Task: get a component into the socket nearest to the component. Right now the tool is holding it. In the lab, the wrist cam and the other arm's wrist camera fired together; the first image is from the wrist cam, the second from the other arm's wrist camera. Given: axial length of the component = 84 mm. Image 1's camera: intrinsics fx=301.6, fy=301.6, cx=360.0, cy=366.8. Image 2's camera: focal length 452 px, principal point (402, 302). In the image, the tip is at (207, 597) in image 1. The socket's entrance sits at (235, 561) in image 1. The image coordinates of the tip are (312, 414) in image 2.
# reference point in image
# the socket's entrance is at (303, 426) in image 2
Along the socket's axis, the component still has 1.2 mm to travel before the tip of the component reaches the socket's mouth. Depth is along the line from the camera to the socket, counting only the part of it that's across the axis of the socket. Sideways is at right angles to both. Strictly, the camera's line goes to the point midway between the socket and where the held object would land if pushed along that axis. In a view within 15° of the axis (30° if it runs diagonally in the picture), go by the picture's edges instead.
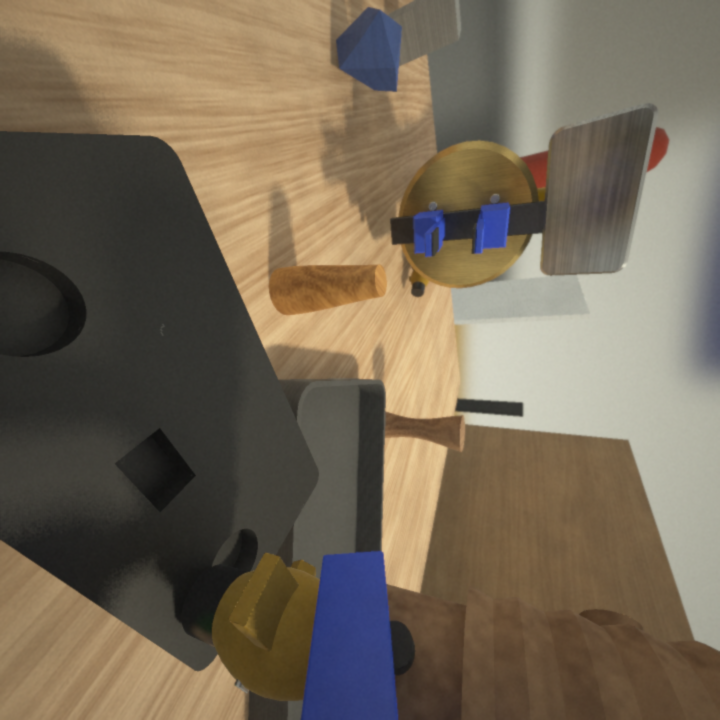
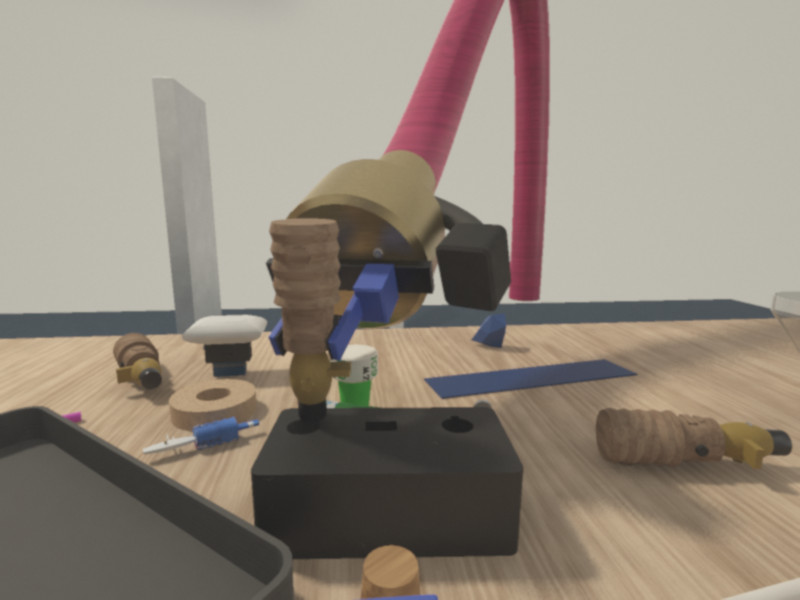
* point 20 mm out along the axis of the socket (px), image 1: (304, 590)
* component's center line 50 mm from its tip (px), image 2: (307, 305)
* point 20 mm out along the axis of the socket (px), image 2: (301, 381)
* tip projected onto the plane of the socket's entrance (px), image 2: (312, 417)
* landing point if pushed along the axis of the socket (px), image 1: (203, 595)
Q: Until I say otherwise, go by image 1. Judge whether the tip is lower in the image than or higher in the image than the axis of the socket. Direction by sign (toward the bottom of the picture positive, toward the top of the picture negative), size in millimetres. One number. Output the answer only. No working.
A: 8
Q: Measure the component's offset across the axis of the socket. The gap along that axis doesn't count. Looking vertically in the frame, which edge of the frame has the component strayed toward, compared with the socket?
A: The bottom edge
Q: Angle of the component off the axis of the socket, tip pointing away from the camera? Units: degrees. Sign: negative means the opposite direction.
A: 0
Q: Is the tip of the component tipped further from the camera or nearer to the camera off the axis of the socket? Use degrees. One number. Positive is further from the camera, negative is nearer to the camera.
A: 0
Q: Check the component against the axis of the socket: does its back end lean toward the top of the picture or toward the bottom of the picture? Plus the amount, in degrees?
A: up, 4°
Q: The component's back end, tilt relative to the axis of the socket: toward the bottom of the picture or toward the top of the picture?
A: up
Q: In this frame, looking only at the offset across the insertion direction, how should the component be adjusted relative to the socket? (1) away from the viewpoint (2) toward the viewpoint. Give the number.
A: 1
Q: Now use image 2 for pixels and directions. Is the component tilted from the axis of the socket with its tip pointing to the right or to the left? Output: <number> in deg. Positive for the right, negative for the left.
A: 0
